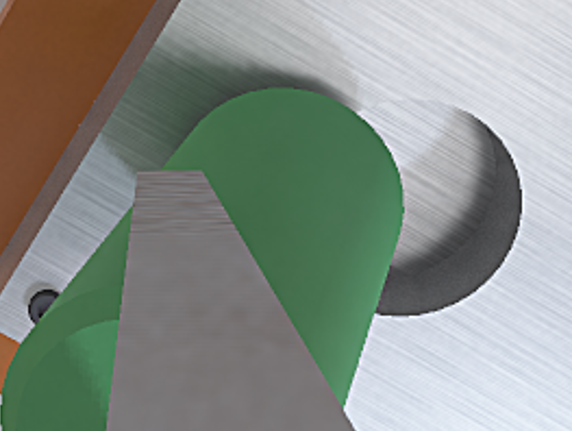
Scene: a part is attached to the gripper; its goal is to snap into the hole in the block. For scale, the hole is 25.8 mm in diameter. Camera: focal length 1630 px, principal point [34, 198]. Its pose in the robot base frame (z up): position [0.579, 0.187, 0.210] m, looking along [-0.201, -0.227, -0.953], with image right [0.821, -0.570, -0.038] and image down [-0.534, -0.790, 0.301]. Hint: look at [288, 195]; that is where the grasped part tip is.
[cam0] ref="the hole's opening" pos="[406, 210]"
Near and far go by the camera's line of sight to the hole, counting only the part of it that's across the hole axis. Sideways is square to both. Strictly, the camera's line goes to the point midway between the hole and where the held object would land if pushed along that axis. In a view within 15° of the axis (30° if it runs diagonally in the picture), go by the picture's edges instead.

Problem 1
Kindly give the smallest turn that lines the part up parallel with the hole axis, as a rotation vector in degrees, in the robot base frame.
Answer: [8, 14, 0]
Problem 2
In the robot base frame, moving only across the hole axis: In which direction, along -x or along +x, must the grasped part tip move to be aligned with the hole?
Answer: +x
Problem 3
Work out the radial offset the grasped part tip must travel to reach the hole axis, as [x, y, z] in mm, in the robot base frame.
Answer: [9.8, -9.9, 0.0]
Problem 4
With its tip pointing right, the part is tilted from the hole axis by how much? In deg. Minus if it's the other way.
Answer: 15
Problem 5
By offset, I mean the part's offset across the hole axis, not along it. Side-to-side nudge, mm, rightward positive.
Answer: 11.0 mm
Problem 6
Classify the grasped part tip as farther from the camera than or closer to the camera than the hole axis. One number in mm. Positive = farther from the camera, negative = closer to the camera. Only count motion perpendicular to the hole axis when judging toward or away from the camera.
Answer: -8.5
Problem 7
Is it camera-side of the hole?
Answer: Yes.
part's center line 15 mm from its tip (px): [263, 240]
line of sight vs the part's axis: 20 deg
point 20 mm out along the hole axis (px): [441, 271]
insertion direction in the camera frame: [0.04, -0.30, 0.95]
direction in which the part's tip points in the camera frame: [0.31, -0.31, 0.90]
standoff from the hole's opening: 3.1 mm
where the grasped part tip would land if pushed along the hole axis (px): [285, 187]
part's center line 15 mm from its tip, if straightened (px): [304, 239]
